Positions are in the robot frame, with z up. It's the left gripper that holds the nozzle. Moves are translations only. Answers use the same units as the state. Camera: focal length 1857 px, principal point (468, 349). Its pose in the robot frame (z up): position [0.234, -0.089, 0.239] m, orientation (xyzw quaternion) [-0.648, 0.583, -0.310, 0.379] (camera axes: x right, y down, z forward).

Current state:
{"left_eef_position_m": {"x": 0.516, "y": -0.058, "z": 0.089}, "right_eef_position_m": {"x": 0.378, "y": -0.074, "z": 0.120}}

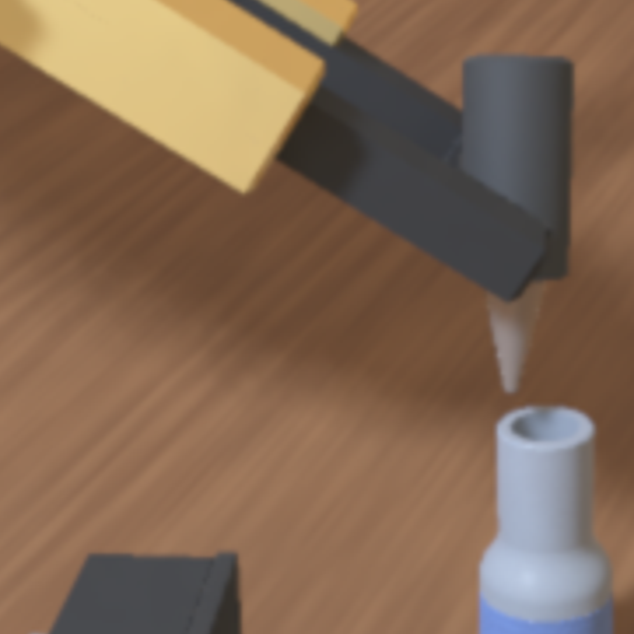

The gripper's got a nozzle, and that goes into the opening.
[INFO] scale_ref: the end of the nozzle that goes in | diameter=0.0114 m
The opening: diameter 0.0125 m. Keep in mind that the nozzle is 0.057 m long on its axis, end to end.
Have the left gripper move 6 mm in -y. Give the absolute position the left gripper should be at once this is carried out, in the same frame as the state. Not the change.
{"x": 0.516, "y": -0.064, "z": 0.089}
